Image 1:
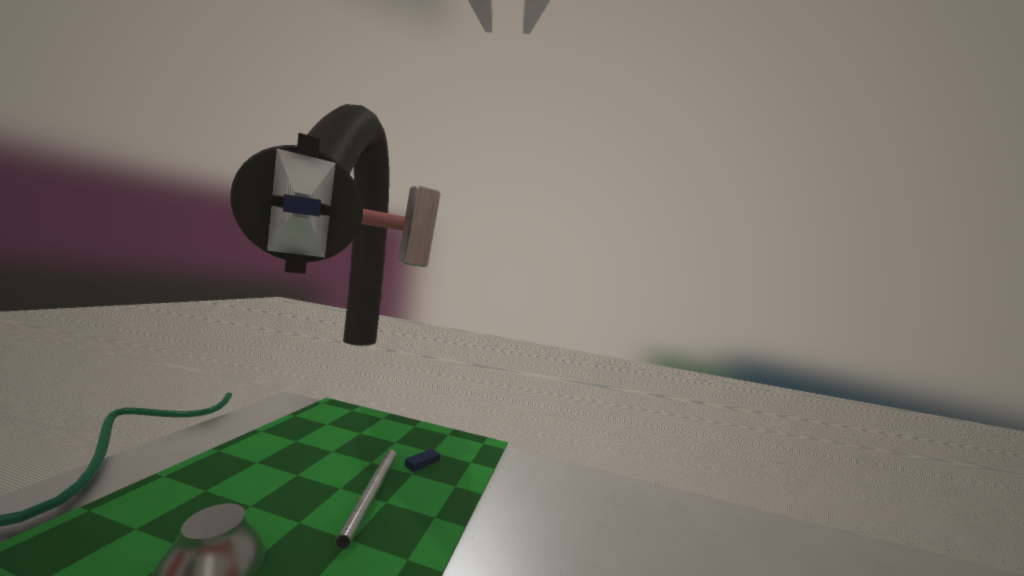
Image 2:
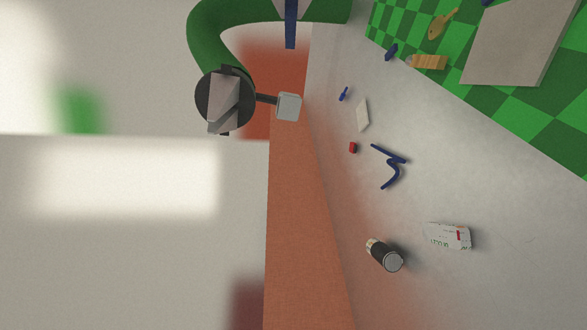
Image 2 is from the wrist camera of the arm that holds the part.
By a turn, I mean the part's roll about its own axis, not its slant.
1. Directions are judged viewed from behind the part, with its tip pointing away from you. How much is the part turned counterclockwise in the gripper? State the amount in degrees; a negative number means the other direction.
-2
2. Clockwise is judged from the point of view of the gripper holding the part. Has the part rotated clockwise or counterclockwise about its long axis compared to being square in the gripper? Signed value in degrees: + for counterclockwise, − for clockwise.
-2
